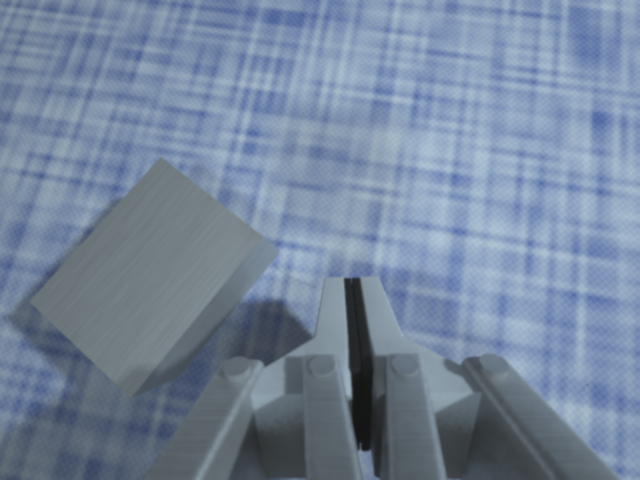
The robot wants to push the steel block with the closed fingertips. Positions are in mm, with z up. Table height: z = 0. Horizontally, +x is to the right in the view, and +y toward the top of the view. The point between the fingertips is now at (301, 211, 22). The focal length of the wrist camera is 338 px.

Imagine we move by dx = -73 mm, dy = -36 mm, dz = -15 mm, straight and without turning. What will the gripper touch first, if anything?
The steel block
